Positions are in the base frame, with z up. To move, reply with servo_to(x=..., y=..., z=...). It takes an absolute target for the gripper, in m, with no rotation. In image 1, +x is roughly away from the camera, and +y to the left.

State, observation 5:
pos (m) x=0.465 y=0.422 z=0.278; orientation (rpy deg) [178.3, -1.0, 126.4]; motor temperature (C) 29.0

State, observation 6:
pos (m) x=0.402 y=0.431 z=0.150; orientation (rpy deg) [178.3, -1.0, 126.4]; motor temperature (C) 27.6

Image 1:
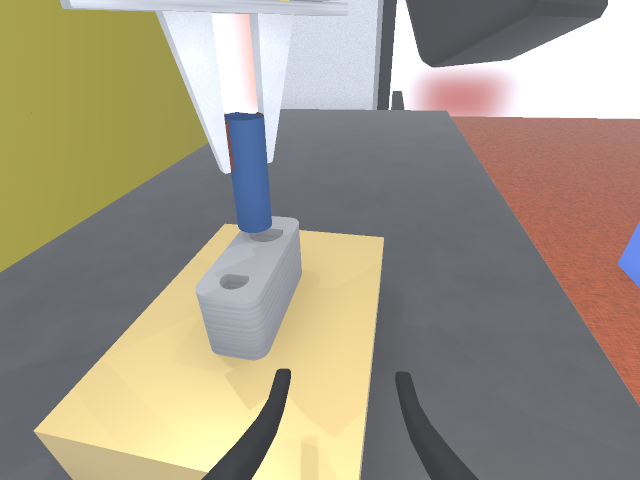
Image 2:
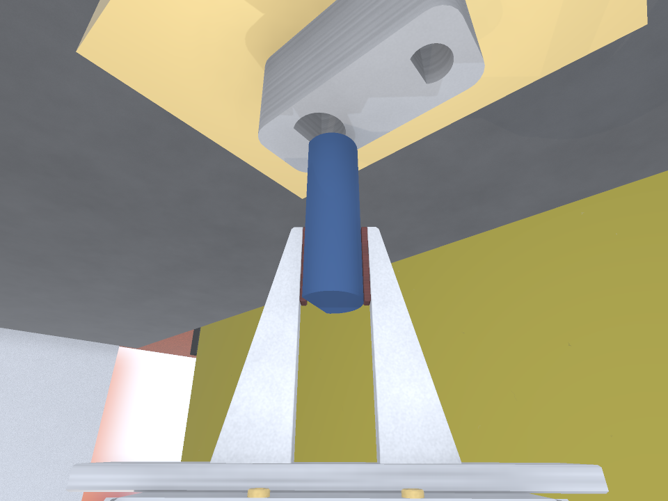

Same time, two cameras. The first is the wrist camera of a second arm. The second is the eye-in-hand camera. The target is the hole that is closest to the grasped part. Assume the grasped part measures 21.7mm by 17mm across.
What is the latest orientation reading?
[178.3, -1.0, 126.4]

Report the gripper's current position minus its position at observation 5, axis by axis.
x=-0.063 y=0.009 z=-0.128

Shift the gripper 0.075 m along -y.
servo_to(x=0.402, y=0.356, z=0.150)
